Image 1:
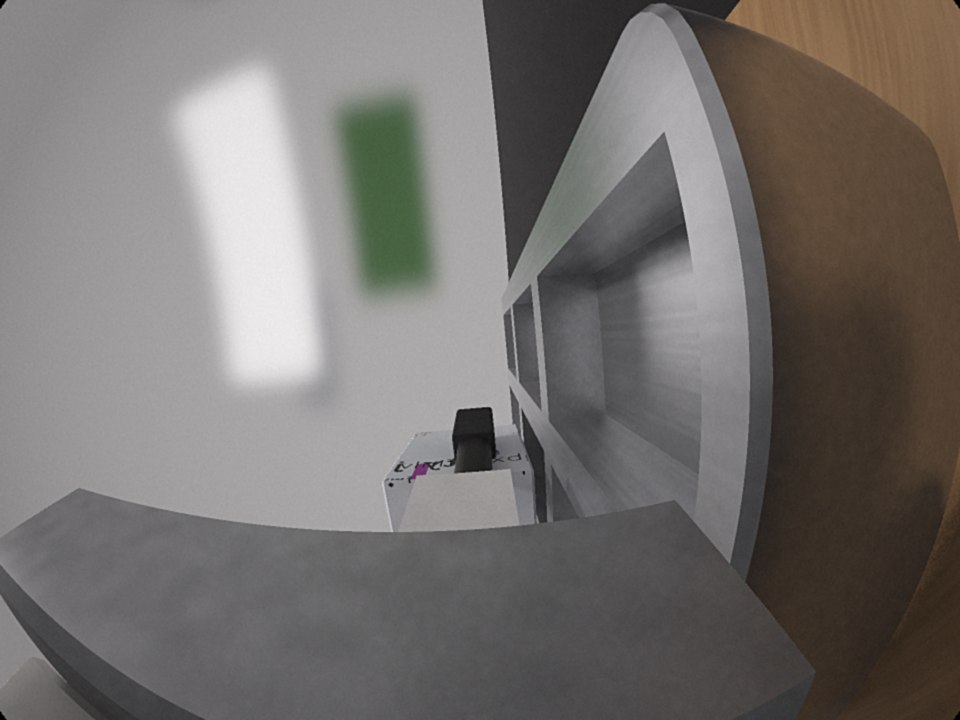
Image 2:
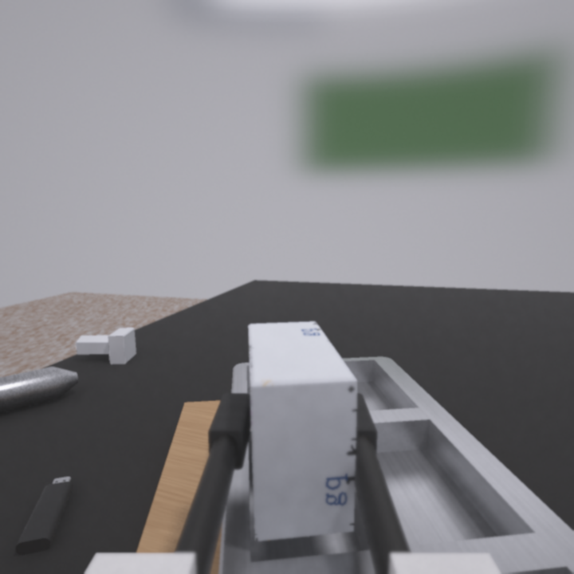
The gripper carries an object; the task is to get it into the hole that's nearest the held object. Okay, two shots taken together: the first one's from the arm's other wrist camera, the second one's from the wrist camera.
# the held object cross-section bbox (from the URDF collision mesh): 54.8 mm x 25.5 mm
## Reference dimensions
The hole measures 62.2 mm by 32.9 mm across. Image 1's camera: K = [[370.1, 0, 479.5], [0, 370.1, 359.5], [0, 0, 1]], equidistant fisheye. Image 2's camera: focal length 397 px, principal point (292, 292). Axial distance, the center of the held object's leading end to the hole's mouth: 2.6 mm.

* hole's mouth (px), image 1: (532, 468)
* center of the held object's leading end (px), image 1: (526, 476)
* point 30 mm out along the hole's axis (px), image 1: (448, 475)
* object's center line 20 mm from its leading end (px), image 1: (469, 481)
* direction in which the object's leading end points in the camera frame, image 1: [1.00, -0.09, -0.02]
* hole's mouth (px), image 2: (299, 477)
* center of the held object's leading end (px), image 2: (292, 472)
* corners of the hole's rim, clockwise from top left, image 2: (247, 431), (328, 425), (379, 549), (250, 562)
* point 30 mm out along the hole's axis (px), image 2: (299, 391)
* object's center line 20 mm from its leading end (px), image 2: (292, 415)
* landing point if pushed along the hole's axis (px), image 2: (292, 479)
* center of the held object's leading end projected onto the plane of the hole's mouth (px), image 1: (533, 475)
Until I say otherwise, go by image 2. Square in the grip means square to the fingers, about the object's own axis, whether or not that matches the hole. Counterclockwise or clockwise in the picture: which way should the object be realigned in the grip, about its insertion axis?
clockwise
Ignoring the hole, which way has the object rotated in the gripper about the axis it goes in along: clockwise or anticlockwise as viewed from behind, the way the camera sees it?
anticlockwise
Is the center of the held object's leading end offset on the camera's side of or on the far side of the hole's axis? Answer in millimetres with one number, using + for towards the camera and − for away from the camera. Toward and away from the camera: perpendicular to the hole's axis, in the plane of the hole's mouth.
1.2
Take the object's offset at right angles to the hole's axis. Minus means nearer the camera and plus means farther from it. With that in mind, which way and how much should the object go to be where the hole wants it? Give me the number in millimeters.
+1.2 mm
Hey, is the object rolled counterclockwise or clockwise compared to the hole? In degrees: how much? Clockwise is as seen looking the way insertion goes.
0 deg
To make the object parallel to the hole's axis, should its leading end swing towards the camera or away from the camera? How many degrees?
0 deg
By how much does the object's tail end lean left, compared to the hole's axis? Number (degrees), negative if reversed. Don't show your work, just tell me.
0
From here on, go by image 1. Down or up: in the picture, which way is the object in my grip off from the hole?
down
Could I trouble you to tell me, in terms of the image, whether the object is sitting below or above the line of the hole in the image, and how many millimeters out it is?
Below, 2.5 mm
